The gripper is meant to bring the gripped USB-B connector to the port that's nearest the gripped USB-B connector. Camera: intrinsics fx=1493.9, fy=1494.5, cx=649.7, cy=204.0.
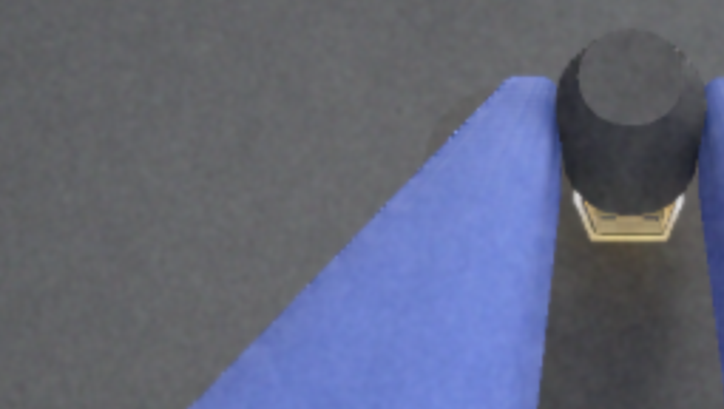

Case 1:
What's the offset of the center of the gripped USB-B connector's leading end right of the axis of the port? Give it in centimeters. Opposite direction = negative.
0.01
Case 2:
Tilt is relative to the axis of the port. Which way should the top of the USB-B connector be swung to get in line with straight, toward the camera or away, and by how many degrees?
Away from the camera, 3°
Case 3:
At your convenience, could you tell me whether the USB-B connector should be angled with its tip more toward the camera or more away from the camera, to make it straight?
Toward
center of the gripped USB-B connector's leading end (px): (629, 191)
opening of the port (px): (629, 192)
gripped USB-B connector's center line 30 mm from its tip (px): (631, 83)
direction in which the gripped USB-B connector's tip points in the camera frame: [-0.02, 0.23, 0.97]
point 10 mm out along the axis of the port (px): (630, 155)
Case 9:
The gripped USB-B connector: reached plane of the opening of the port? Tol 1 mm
yes
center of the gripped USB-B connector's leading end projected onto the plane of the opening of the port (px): (629, 192)
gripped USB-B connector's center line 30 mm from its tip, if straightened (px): (633, 59)
